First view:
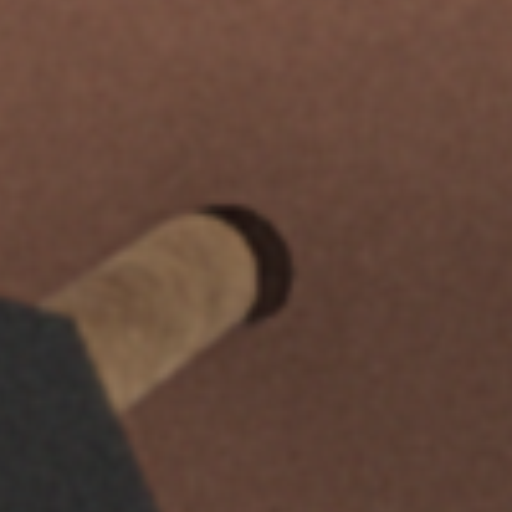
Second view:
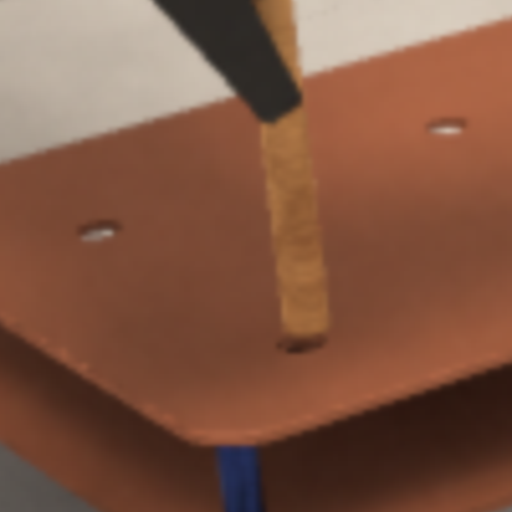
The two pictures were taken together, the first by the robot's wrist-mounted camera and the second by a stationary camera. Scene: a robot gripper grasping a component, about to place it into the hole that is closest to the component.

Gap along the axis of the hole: 2 mm
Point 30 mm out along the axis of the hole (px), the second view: (275, 114)
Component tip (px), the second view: (307, 326)
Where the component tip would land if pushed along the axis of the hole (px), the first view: (213, 264)
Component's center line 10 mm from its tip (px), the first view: (122, 327)
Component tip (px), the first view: (199, 273)
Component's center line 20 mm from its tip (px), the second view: (289, 174)
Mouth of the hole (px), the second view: (301, 342)
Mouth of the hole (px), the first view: (231, 267)
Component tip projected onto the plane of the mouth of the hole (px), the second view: (308, 340)
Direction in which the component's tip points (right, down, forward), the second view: [0.10, 0.96, 0.27]

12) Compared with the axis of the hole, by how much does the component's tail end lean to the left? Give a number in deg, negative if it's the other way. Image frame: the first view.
0
